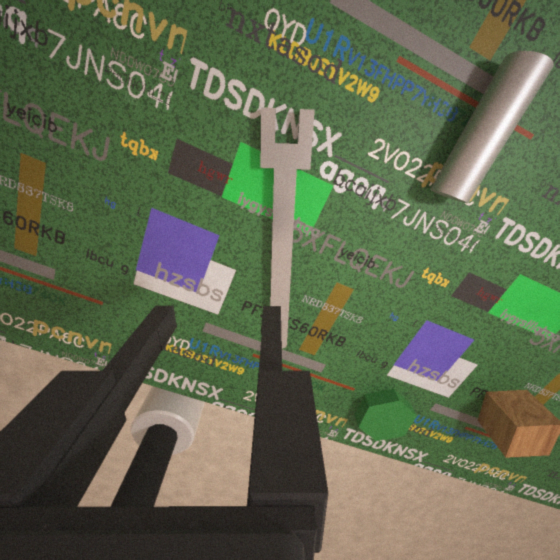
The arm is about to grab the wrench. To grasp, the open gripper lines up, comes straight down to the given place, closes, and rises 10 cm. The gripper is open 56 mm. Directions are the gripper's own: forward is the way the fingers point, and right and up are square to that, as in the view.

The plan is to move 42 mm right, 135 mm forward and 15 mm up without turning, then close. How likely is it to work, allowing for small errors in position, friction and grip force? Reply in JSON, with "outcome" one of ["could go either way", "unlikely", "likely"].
{"outcome": "could go either way"}
